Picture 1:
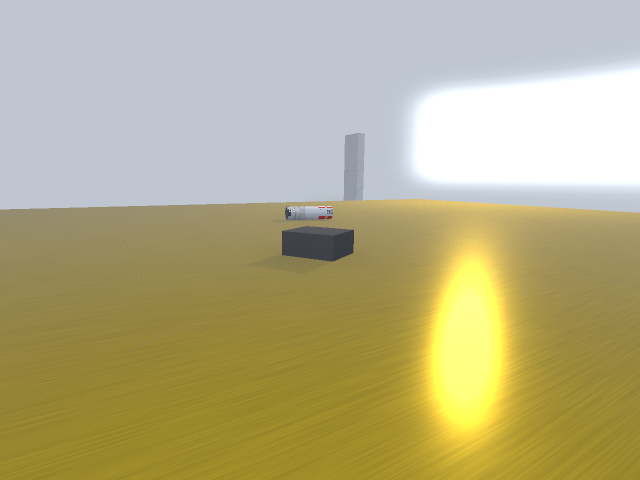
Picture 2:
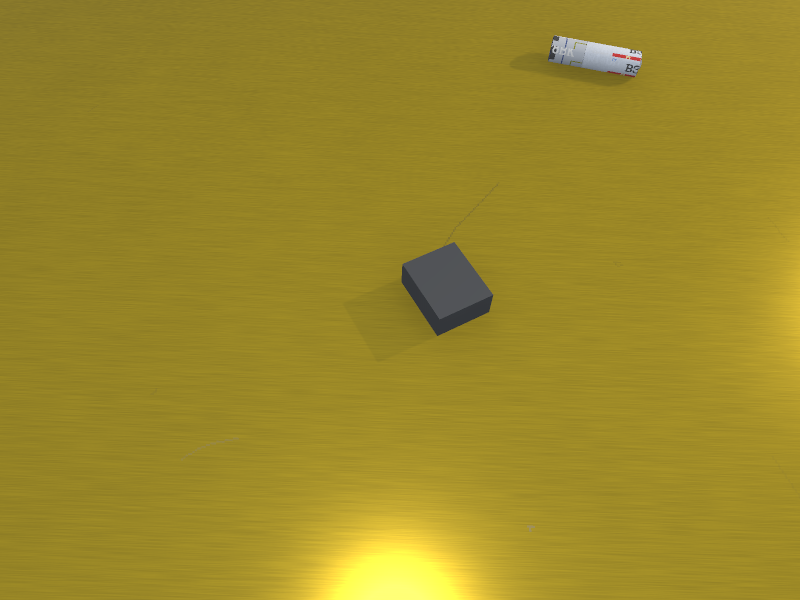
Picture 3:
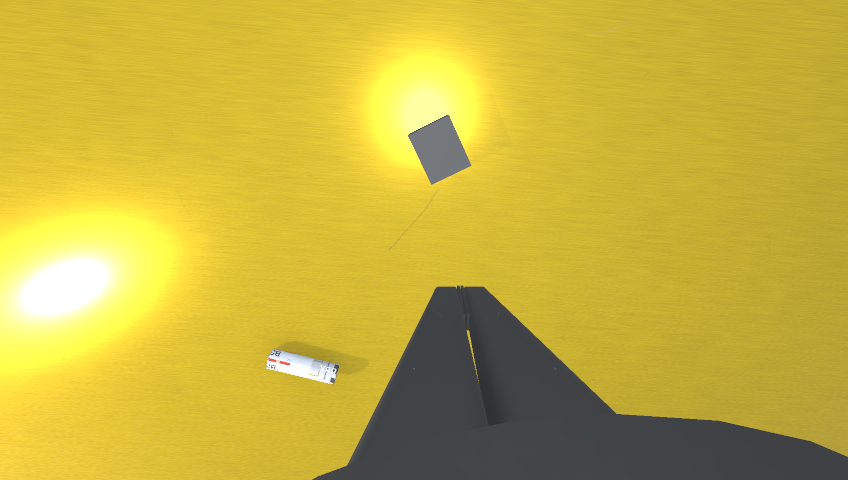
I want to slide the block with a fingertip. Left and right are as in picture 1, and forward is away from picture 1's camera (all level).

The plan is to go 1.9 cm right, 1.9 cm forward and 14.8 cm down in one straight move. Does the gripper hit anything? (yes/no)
no
